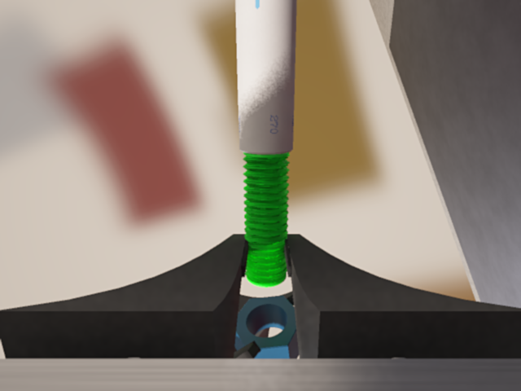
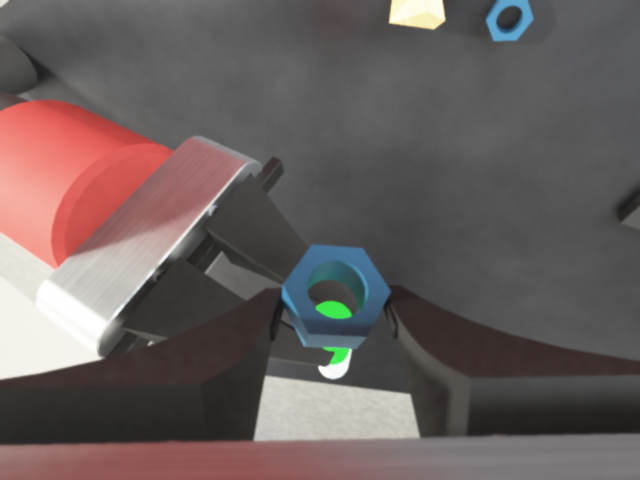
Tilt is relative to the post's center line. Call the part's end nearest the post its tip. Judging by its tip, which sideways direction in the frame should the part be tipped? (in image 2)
Right

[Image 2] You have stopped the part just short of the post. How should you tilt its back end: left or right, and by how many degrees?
Left, 9°

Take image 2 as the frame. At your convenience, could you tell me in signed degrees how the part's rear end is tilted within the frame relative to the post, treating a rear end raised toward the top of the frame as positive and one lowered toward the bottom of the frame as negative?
+3°

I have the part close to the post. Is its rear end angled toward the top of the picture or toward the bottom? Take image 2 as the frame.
Top

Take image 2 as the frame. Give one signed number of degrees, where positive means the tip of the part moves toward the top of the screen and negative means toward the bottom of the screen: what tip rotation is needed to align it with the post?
3
